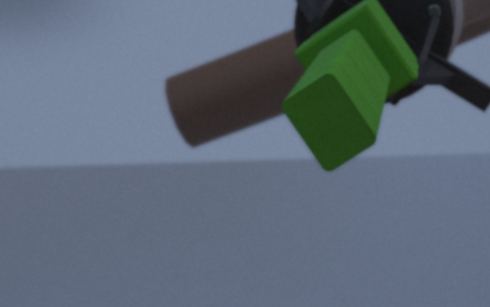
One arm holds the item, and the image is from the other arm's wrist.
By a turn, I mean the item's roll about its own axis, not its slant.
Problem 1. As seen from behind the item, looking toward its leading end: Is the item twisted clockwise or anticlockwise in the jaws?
anticlockwise
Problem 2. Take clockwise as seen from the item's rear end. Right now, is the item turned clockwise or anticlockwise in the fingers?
anticlockwise
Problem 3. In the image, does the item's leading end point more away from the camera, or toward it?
toward
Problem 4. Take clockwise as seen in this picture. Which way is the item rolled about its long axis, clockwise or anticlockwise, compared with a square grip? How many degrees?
clockwise, 24°
